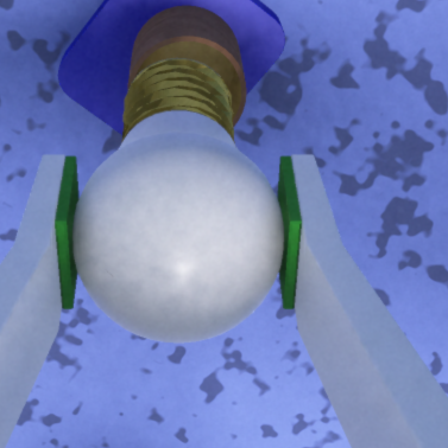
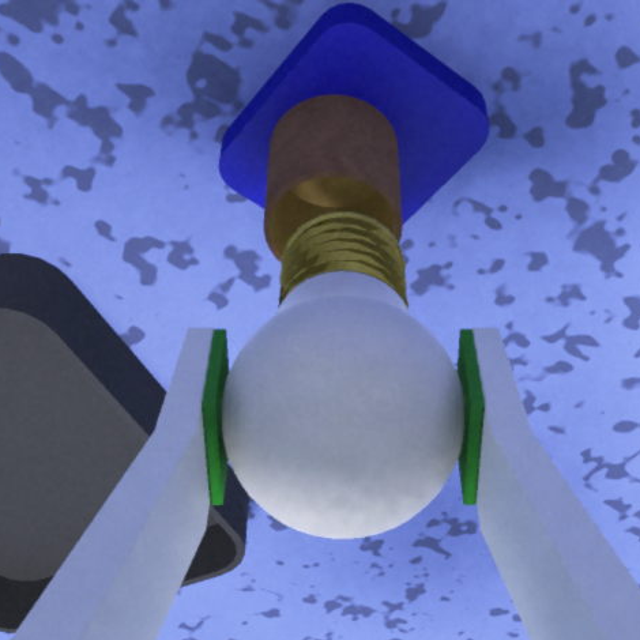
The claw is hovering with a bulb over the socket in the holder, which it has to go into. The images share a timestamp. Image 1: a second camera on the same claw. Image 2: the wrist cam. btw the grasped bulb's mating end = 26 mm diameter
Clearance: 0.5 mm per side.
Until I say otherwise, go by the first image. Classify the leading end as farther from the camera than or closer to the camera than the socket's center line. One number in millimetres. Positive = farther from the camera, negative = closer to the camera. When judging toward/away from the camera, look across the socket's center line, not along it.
-1.2
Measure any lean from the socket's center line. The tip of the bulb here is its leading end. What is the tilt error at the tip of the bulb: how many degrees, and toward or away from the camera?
10° toward the camera
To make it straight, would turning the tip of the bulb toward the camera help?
No
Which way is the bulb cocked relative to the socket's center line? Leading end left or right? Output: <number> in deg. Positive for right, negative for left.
0
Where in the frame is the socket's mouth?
(186, 93)
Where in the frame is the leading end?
(178, 103)
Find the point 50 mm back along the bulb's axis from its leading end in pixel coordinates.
(178, 227)
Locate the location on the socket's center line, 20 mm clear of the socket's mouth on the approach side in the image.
(187, 122)
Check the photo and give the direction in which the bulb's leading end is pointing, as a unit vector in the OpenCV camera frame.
[0.00, -0.58, 0.81]
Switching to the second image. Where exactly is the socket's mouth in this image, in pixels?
(332, 229)
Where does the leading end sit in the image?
(343, 263)
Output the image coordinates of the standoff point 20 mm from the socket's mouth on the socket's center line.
(332, 290)
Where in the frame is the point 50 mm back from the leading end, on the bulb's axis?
(343, 405)
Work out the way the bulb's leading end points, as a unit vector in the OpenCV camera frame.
[0.00, -0.58, 0.81]
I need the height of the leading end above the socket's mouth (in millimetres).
10.1 mm
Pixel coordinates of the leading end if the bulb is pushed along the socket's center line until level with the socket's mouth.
(343, 233)
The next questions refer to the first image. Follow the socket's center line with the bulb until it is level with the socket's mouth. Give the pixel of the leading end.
(178, 89)
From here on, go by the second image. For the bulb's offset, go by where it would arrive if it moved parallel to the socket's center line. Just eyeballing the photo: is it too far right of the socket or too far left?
It's too far right.
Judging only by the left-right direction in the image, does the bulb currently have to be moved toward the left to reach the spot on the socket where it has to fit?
Yes
